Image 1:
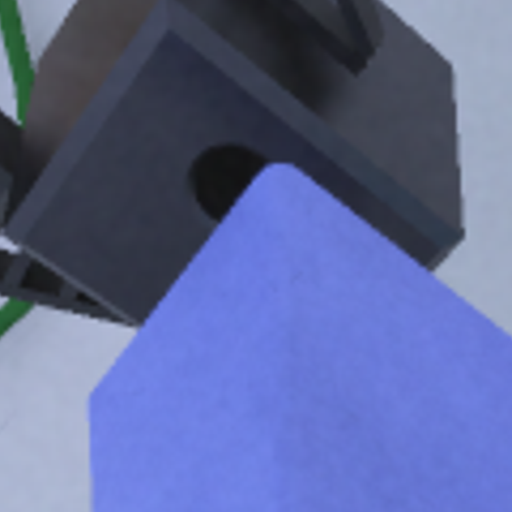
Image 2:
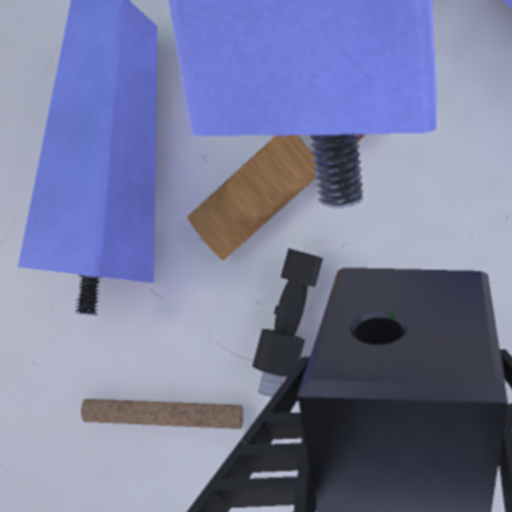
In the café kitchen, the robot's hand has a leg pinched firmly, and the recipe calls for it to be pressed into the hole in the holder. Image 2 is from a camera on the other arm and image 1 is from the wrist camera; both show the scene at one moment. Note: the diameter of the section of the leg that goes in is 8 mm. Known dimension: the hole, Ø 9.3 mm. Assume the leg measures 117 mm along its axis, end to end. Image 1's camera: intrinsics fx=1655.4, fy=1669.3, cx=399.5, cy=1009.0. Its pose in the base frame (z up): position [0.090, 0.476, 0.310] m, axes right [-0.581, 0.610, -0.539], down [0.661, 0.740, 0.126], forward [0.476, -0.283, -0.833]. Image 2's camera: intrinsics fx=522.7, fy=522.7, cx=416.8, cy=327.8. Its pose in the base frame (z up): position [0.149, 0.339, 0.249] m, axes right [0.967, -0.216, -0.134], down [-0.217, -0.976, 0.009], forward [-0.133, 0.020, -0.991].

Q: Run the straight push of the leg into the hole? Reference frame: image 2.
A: Not yet. Move the leg 5.4 mm right and 6.8 mm to the near side. Then slide it straight in.

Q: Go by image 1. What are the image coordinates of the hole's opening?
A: (233, 191)

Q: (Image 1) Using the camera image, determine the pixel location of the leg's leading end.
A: (306, 298)

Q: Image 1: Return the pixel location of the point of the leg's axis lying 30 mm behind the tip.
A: (312, 479)

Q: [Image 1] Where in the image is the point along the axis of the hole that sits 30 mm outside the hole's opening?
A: (221, 350)

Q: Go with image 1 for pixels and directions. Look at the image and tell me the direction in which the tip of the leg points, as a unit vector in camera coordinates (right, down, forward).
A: [-0.05, -0.82, 0.58]

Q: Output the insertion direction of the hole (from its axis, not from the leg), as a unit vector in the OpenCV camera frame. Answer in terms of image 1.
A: [-0.02, -0.82, 0.57]

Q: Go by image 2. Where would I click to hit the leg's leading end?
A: (341, 200)

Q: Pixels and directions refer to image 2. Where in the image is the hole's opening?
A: (378, 327)

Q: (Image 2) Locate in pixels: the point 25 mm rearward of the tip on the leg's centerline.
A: (323, 35)

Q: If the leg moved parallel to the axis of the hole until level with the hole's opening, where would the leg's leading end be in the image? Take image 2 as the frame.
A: (349, 309)

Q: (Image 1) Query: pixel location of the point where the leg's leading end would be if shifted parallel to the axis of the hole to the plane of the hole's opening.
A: (309, 181)
